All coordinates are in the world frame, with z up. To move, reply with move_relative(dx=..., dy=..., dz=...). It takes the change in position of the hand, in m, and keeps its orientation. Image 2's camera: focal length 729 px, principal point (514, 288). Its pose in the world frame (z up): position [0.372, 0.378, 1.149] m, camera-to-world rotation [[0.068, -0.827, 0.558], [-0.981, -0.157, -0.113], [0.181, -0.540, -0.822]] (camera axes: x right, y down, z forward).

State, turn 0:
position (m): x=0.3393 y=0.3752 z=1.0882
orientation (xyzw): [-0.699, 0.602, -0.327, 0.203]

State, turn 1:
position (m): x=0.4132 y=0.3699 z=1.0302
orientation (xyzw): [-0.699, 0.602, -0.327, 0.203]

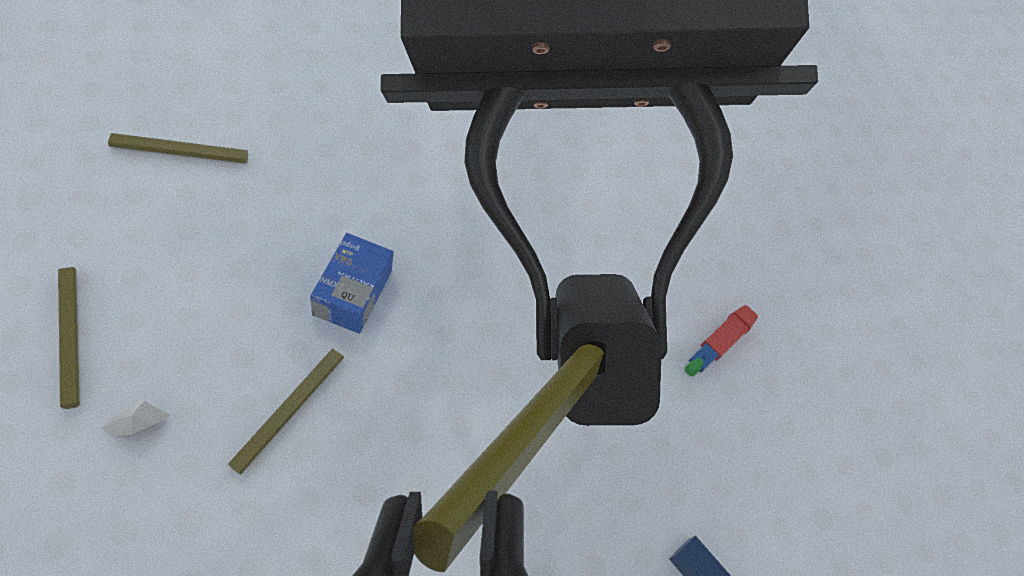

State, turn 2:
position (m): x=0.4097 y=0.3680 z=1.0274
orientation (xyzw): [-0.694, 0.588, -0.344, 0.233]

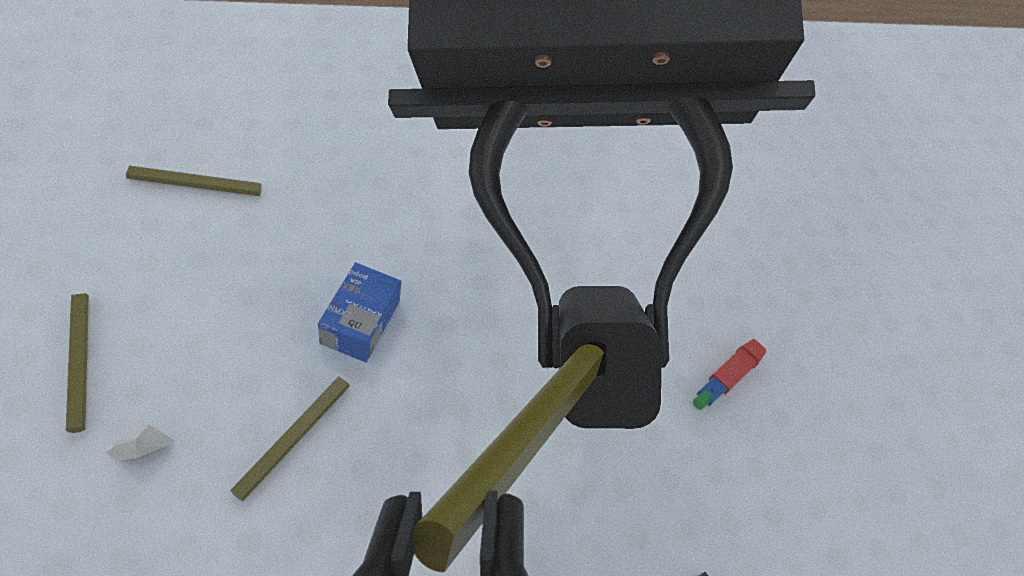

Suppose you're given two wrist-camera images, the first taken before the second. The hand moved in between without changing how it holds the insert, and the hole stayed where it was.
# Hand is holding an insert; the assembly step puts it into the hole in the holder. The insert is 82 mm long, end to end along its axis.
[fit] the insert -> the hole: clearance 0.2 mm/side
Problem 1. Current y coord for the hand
0.3680 m
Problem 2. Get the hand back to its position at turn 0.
move_relative(dx=-0.0704, dy=0.0072, dz=0.0608)
